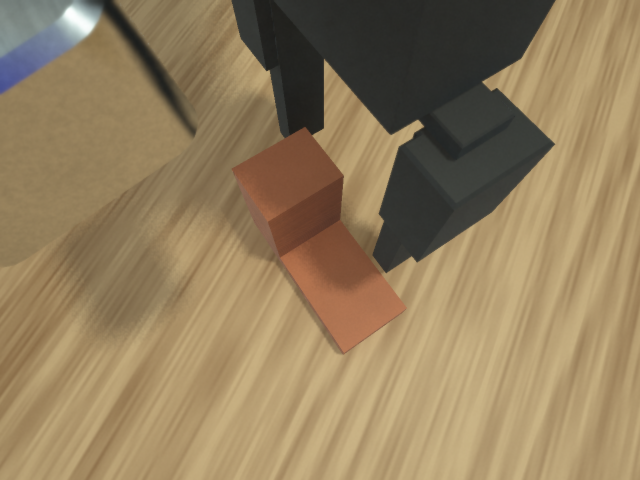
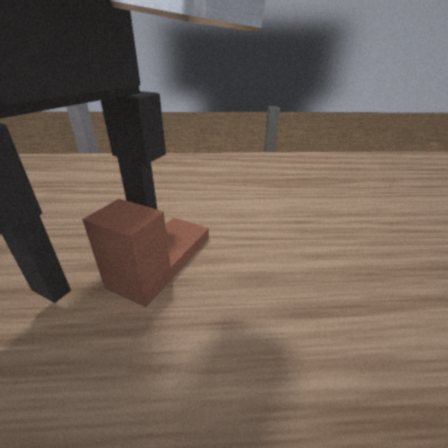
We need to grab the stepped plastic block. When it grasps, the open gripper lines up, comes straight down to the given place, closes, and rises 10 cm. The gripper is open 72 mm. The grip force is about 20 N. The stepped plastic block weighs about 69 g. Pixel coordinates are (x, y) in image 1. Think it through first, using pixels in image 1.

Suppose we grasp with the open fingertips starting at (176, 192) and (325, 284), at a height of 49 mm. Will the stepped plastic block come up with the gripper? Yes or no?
Way in: clear.
The fingers overlap it by 6 mm from their tips.
They meet a corner or a slope.
That's too steep for friction to hold.
Answer: No
